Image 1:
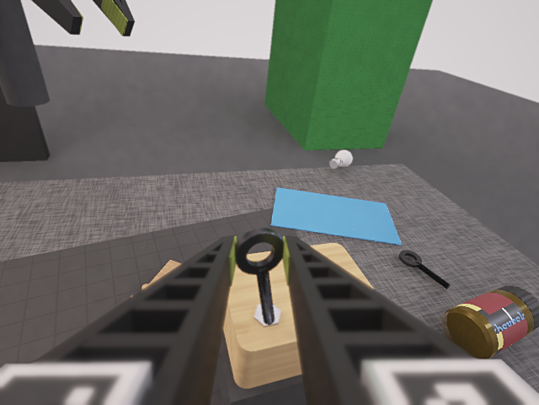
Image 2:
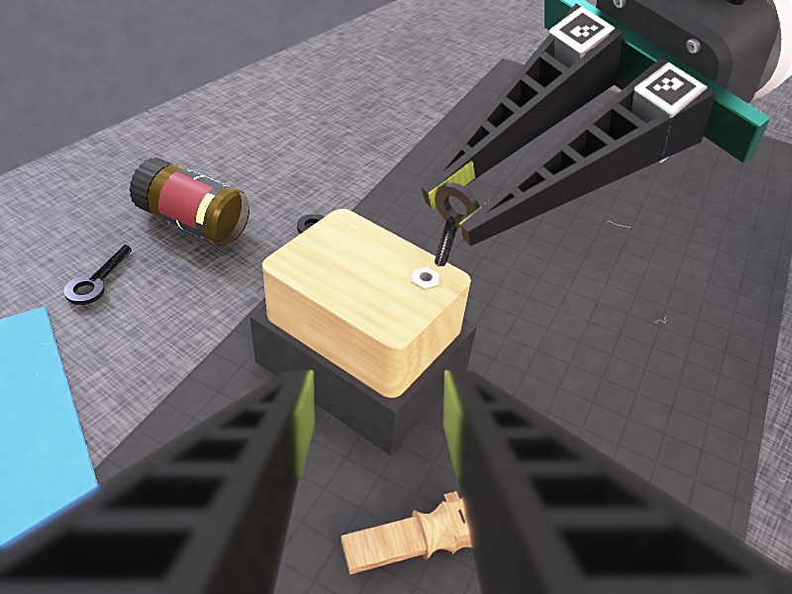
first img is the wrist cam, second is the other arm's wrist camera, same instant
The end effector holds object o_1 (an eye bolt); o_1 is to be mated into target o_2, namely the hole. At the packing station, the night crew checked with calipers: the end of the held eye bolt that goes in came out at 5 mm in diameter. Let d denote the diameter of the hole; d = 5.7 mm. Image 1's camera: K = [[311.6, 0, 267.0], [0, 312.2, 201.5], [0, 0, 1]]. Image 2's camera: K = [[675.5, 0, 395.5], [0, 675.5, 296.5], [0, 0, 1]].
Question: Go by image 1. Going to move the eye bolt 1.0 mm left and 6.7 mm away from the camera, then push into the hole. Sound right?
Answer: Not yet. Swing the eye bolt's top 12° right and 3° toward the camera, pivoting on its bottom. Then make that move, and push it straight in.
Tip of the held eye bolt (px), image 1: (269, 320)
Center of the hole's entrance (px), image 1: (267, 312)
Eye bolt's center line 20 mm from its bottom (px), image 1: (264, 283)
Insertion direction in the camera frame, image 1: [-0.11, 0.82, 0.56]
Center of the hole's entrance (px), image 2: (425, 276)
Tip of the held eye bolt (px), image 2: (440, 262)
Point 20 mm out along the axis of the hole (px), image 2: (431, 238)
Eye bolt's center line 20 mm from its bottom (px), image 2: (449, 231)
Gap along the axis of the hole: 4.6 mm
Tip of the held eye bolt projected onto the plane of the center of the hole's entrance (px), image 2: (438, 270)
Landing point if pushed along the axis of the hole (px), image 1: (267, 326)
